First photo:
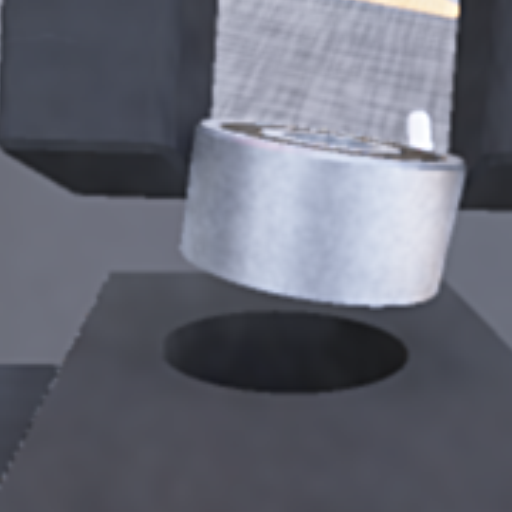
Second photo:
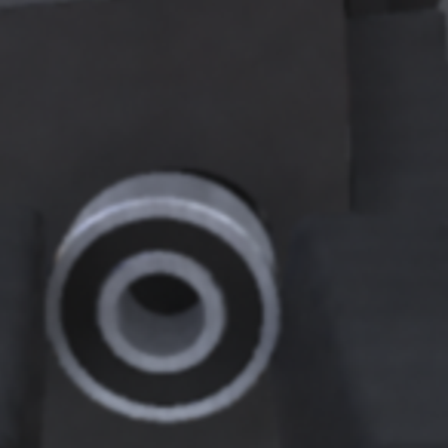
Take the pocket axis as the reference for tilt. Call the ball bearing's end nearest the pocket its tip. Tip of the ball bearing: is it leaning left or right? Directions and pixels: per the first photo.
Left.

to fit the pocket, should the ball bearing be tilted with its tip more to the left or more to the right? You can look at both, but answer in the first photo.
right

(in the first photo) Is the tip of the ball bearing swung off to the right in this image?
No.

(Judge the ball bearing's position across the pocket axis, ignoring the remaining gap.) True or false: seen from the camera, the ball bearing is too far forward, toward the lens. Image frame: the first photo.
True

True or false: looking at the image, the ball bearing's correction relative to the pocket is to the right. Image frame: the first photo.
False
